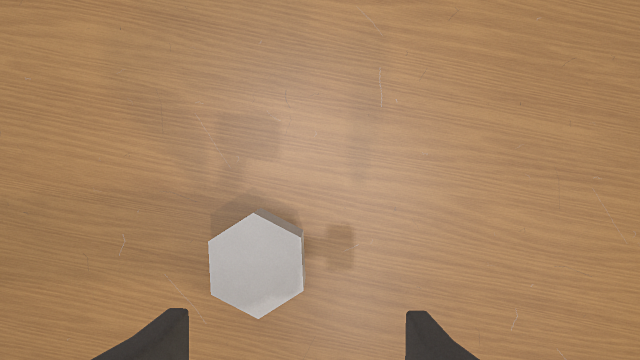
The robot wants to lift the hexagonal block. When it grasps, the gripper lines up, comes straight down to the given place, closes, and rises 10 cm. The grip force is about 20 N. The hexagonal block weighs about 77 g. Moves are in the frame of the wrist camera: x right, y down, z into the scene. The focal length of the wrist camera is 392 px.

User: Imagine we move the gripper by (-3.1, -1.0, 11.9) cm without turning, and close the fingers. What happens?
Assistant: It's held firmly, and lifts cleanly.

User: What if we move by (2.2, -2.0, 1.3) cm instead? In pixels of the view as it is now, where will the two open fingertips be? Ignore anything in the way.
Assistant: (255, 276) and (454, 278)

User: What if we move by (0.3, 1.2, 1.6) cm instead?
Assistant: (208, 353) and (403, 355)

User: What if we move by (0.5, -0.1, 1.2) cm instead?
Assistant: (212, 323) and (412, 326)

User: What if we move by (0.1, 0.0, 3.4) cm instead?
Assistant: (217, 309) and (392, 310)
